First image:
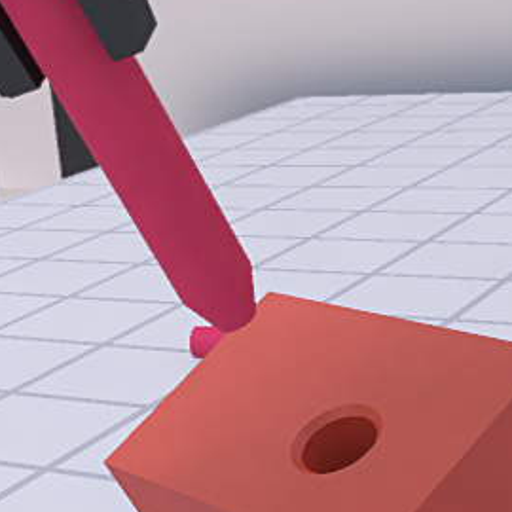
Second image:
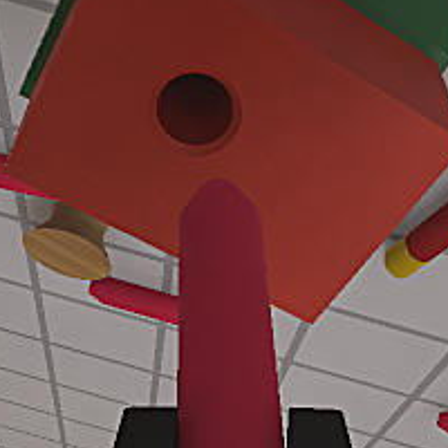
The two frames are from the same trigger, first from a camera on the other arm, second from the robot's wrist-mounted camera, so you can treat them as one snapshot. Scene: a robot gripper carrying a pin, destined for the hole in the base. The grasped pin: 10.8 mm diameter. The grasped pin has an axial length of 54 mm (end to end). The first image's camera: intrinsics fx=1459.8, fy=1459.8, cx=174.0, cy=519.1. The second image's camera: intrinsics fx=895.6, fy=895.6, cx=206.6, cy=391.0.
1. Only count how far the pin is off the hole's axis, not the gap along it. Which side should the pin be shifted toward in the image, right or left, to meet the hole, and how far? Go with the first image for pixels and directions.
Right, 3.8 mm
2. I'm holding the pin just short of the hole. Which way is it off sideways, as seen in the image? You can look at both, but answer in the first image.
Left.
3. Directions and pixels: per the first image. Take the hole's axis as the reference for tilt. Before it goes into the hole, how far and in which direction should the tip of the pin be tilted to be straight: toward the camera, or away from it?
5° away from the camera
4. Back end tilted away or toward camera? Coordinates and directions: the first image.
away
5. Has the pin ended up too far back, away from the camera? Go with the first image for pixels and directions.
Yes
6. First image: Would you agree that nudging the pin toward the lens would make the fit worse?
No
